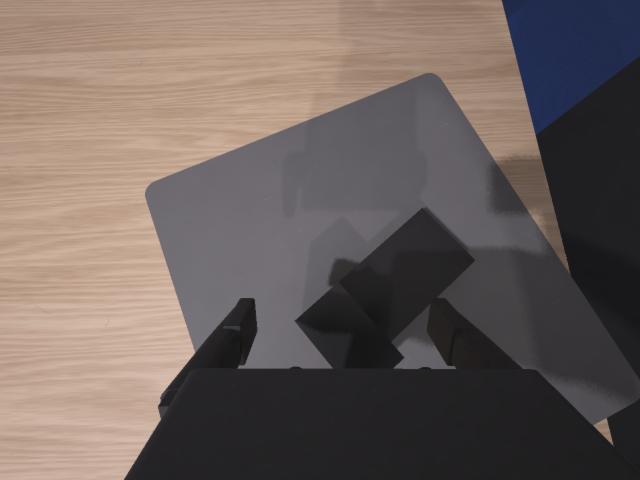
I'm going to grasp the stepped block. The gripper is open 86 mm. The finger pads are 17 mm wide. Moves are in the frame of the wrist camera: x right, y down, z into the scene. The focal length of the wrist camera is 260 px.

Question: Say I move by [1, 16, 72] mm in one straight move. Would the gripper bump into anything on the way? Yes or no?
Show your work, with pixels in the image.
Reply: Path of the gripper's tip: [342, 315] to [335, 309]
Height above the table: 77 mm to 4 mm
After 61 mm, a finger hits the stepped block at [395, 321].
Answer: Yes

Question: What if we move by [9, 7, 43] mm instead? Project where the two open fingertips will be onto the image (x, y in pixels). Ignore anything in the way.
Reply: [285, 307] and [415, 308]

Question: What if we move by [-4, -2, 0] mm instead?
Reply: [247, 311] and [419, 311]
